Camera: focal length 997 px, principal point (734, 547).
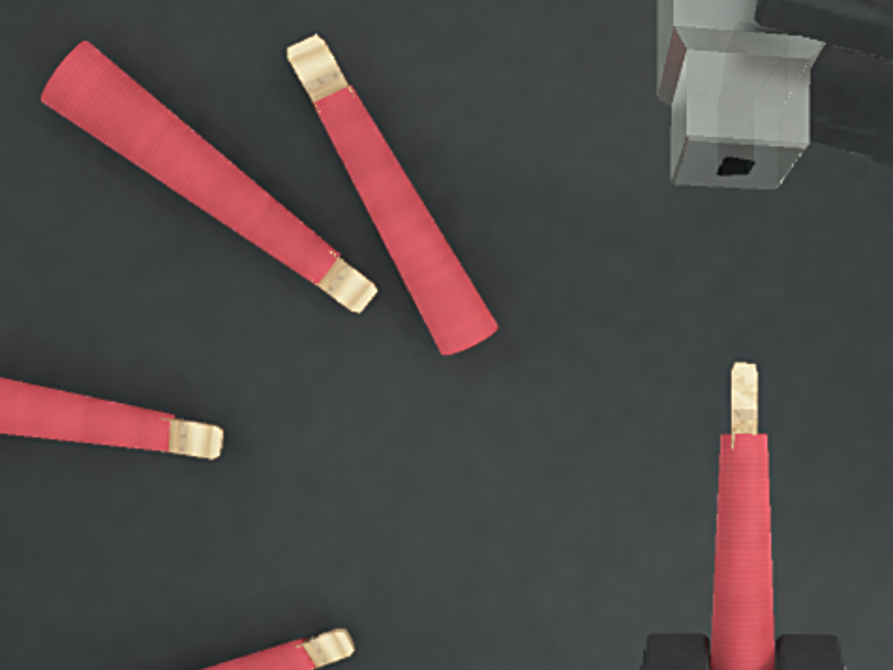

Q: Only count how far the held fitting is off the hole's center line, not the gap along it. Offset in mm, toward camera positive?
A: -2 mm
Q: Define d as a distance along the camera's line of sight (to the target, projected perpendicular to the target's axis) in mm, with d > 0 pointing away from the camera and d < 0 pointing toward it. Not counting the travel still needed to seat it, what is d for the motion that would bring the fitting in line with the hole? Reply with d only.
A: -2
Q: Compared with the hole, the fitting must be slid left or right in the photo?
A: Left
